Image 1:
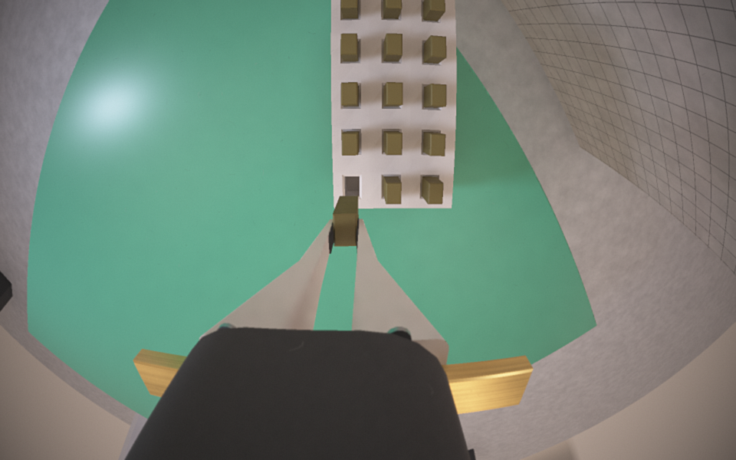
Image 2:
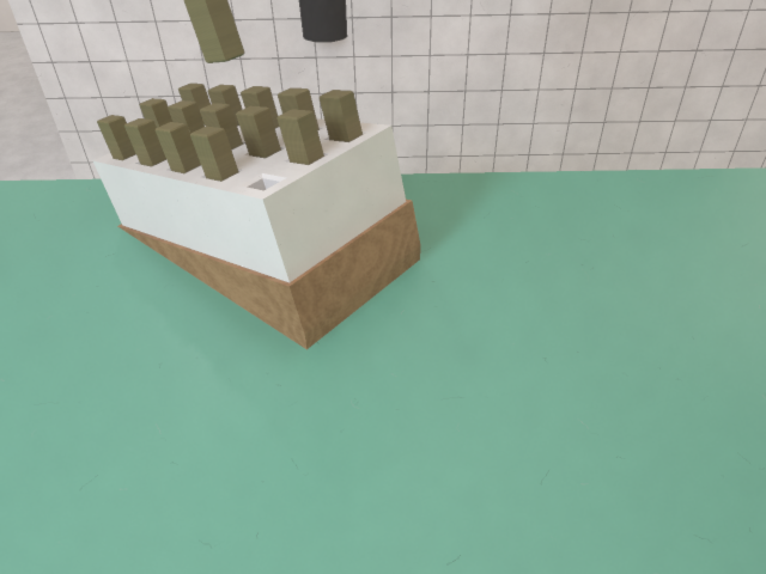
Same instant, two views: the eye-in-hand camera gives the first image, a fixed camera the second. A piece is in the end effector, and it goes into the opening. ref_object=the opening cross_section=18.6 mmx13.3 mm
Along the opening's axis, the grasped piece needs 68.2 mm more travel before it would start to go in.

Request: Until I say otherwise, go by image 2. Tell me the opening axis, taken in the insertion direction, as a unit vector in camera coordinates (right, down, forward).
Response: [0.19, 0.83, 0.52]
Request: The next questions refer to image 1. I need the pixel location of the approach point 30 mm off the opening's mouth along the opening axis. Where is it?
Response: (350, 194)
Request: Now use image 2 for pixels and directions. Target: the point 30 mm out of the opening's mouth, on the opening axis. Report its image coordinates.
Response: (246, 131)
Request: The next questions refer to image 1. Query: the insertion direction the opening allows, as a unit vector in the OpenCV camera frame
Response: [-0.01, -0.34, 0.94]
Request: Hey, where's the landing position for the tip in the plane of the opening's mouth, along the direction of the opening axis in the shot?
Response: (352, 187)
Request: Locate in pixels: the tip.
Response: (349, 208)
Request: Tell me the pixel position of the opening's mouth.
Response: (352, 187)
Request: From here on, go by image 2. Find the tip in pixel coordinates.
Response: (225, 59)
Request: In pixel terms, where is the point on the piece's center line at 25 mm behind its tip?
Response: (208, 8)
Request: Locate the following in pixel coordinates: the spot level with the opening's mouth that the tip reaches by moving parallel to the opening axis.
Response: (264, 181)
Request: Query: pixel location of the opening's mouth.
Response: (262, 181)
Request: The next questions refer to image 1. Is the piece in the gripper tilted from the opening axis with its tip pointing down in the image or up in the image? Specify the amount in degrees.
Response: Down, 3.2°
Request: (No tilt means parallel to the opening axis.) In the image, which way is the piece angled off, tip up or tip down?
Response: Tip down
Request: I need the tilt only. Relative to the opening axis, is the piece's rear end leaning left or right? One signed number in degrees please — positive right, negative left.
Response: +0.3
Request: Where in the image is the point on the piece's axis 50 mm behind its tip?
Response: (345, 229)
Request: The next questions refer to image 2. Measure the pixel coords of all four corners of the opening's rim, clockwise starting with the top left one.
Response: (244, 184), (261, 175), (281, 178), (264, 188)
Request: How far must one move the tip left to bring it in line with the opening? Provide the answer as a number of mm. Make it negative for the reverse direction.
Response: +0.9
